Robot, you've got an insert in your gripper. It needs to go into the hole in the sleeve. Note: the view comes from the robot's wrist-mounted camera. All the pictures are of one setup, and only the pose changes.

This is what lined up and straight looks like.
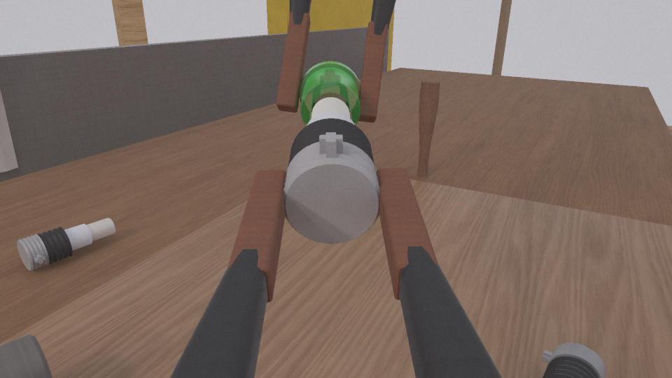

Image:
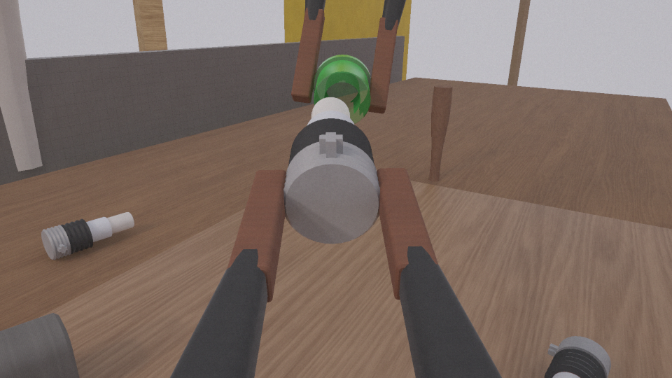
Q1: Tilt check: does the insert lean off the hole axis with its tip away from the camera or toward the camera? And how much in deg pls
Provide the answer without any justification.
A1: toward, 1 deg
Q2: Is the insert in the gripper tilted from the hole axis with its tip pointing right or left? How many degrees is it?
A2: left, 2 deg
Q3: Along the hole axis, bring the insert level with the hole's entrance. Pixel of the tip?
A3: [331, 102]
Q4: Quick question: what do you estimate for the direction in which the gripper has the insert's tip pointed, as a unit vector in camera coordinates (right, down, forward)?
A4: [-0.02, -0.49, 0.87]

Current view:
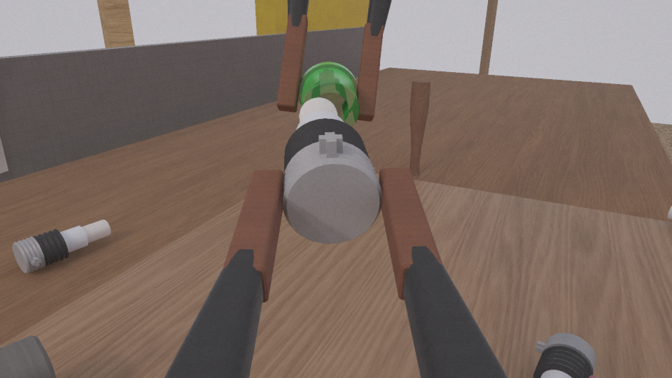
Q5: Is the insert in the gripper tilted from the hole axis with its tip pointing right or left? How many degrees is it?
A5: left, 3 deg
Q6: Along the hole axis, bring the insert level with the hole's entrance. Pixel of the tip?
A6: [318, 107]
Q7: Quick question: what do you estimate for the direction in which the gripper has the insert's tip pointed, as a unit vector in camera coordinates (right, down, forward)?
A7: [-0.09, -0.49, 0.87]

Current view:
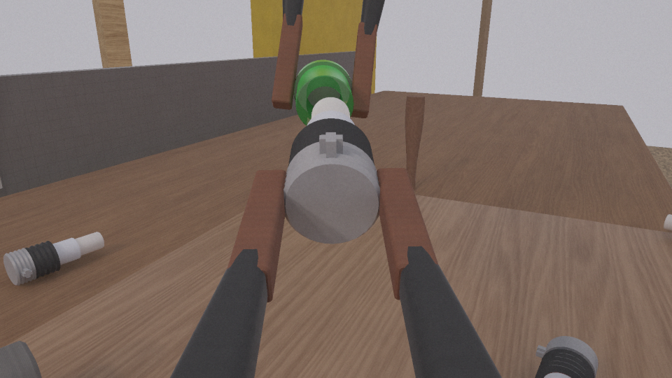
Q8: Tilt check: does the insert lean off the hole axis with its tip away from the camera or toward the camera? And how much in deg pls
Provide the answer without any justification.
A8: toward, 3 deg
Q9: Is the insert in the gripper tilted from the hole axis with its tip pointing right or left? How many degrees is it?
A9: right, 2 deg
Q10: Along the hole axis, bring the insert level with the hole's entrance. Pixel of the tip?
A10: [329, 106]
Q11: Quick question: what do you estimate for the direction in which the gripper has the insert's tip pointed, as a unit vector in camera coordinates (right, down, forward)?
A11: [-0.02, -0.49, 0.87]
